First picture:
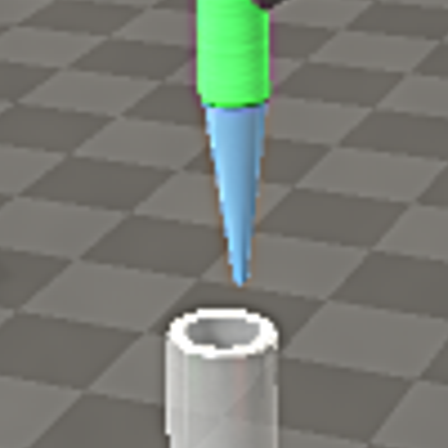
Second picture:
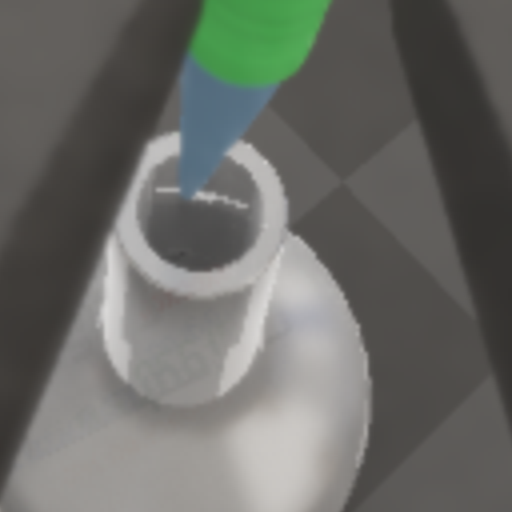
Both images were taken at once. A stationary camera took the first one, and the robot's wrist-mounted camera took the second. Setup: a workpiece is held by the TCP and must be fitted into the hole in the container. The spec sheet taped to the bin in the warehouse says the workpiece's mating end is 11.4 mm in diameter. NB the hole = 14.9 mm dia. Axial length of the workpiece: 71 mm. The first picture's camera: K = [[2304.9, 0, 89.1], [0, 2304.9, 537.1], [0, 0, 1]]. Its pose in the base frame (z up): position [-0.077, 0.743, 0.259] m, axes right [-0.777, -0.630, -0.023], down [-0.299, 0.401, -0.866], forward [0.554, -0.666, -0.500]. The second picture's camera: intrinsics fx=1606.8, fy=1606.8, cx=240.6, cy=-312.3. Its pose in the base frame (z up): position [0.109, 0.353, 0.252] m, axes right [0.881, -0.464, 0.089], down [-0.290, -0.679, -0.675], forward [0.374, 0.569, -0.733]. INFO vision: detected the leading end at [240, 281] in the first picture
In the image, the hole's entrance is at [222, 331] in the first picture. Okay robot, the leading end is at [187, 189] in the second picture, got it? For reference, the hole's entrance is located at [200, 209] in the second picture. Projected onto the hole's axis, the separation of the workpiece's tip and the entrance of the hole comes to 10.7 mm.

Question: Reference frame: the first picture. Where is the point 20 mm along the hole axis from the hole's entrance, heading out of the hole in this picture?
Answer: [223, 233]
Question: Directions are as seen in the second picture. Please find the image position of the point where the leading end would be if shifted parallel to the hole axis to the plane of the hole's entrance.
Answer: [181, 230]
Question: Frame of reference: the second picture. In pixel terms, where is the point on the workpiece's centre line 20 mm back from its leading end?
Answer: [218, 102]
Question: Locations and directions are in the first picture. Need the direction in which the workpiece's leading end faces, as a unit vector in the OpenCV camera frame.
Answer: [0.06, 0.90, 0.42]
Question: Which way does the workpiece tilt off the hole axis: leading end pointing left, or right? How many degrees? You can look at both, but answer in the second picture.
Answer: 5° left
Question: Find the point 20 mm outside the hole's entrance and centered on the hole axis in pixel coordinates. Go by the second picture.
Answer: [213, 127]
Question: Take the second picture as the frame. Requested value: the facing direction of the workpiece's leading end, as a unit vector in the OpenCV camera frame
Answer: [-0.18, 0.66, 0.73]
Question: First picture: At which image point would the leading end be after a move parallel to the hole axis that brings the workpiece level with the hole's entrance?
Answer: [240, 333]
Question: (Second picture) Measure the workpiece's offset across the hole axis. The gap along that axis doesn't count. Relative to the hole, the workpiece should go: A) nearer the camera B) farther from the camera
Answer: B
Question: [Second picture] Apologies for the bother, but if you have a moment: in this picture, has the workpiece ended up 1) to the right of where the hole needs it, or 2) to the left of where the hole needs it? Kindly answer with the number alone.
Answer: 2
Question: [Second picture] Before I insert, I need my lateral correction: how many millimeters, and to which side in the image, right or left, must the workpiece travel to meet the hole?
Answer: 1.7 mm, right
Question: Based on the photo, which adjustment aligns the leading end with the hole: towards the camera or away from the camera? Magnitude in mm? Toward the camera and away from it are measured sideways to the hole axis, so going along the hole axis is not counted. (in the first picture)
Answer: 0.7 mm away
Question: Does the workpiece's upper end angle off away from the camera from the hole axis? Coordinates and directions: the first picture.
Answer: Yes
